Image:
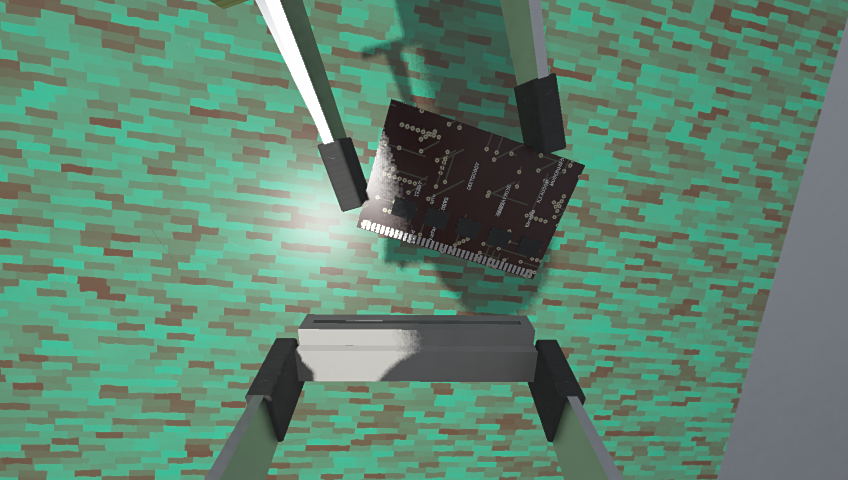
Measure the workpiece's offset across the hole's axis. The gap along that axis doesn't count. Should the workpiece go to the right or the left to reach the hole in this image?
The left
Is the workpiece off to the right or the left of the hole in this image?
The right
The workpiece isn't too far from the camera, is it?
Yes, it is.
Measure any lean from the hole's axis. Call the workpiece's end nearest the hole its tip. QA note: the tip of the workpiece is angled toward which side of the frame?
Left
